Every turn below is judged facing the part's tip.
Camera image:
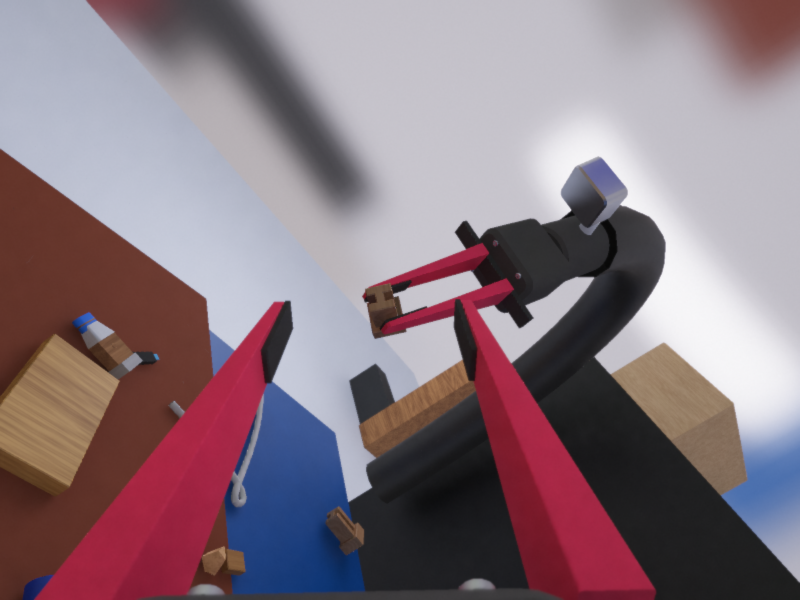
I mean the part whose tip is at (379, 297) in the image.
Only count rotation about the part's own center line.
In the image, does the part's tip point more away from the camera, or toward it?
Toward
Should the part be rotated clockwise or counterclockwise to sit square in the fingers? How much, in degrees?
Counterclockwise, 18°
